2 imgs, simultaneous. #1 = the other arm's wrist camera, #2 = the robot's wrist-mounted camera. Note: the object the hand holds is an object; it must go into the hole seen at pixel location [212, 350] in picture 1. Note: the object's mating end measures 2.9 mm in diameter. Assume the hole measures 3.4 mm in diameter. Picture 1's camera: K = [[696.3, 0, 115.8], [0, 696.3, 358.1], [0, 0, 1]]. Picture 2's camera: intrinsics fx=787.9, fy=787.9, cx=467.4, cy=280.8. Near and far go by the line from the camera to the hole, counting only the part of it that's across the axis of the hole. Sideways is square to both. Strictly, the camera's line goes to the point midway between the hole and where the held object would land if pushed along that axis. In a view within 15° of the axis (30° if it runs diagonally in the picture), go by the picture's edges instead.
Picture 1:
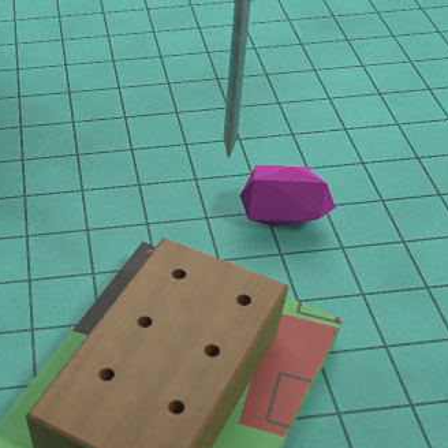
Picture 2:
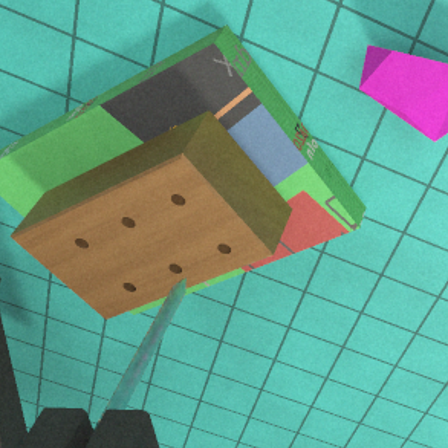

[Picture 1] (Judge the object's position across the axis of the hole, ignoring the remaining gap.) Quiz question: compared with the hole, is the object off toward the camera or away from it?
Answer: Away from it

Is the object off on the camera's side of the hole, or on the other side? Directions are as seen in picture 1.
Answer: the other side

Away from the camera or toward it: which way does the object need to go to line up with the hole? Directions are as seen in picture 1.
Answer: toward

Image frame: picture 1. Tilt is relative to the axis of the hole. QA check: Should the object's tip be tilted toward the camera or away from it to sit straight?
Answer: The tip should be tilted 9° away from the camera.

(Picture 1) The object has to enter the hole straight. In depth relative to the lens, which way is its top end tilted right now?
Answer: Away from the lens

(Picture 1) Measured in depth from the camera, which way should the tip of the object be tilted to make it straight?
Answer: Away from the camera

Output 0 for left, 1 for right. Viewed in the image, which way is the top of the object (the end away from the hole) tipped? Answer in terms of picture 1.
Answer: 0
